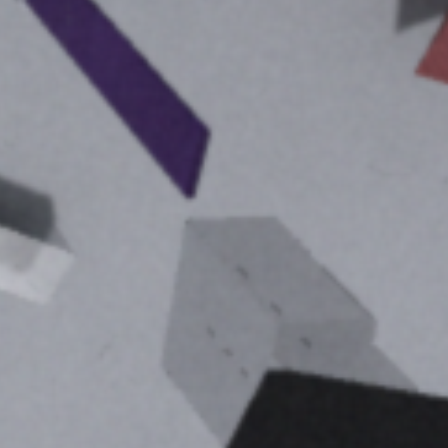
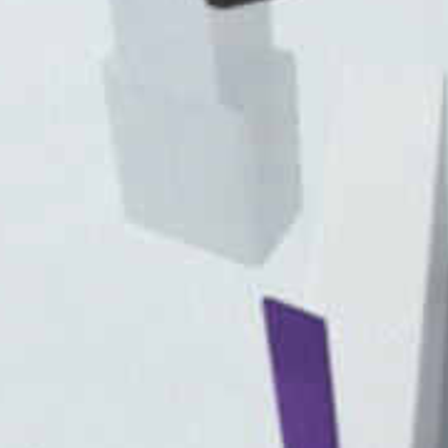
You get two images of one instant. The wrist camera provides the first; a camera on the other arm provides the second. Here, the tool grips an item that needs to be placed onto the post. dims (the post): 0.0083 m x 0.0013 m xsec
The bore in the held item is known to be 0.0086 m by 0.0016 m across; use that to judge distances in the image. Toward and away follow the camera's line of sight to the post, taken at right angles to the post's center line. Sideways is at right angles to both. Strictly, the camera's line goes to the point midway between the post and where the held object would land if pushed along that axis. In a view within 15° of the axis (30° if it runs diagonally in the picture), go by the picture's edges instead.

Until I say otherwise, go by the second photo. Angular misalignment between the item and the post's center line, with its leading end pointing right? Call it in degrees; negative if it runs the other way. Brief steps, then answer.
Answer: Leading end at x=213, y=215
20 mm back along its center line: x=199, y=74
If it were straight, that would be at x=190, y=72
The difference has a component of 8.5 px right
At about 9.99 px/mm, that's 8.5 / 9.99 = 0.9 mm
Its back end leans asin(0.9 / 20) = 3° that way, so its leading end points left
So: -3

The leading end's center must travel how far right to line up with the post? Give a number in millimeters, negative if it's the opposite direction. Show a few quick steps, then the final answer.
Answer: Leading end at x=213, y=215, post at x=293, y=310
Gap along the axis ≈ 10.8 mm
Pushed straight on, it lands at x=225, y=283
Its miss has a component of 63.9 px left
Scale that way ≈ 8.91 px/mm
Offset = 63.9 / 8.91 = 7.2 mm
So: 7.2

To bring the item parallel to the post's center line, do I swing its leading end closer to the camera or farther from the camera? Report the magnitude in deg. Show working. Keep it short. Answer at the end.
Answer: Leading end at x=213, y=215
20 mm back along its center line: x=199, y=74
If it were straight, that would be at x=190, y=72
The difference has a component of 2.9 px closer to the camera
At about 6.12 px/mm, that's 2.9 / 6.12 = 0.5 mm
Its back end leans asin(0.5 / 20) = 1° that way, so its leading end points farther from the camera
So: Closer, 1 degree

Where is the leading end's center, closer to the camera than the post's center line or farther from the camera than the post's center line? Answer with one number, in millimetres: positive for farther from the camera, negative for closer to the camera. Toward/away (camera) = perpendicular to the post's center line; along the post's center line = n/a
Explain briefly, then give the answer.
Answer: The second photo: leading end at x=213, y=215, post at x=293, y=310
The first photo: leading end at x=217, y=292, post at x=197, y=164
Let g be the gap along the axis, d the offset away from the second photo's camera, and s the offset to the right in the second photo
s ≈ -7.2 mm
In the second photo it looks 11.3 mm out along the axis: 0.67 g + 0.74 d + 0.03 s = 11.3
In the first photo it looks -6.9 mm across the axis (right is positive): -0.98 d + 0.18 s = -6.9
Solving: g = 10.9 mm, d = 5.7 mm
So: 5.7

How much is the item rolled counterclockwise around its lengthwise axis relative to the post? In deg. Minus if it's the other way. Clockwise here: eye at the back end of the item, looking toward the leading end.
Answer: 3

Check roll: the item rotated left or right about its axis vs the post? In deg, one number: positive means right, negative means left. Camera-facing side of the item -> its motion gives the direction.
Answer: 3
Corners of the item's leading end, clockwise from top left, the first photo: x=184, y=217, x=277, y=215, x=248, y=362, x=158, y=368
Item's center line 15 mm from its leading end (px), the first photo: x=280, y=364
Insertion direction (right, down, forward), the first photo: [-0.45, -0.53, 0.72]
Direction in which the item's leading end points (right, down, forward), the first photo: [-0.45, -0.49, 0.75]
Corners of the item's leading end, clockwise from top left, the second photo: x=171, y=162, x=305, y=208, x=260, y=272, x=122, y=221
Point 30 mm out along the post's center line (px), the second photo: x=268, y=104
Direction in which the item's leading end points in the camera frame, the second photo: [0.03, 0.78, 0.62]
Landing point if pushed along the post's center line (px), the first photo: x=177, y=241

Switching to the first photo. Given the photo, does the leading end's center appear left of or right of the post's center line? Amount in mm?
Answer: Left, 6.7 mm

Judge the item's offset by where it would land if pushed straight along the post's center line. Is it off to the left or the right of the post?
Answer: left
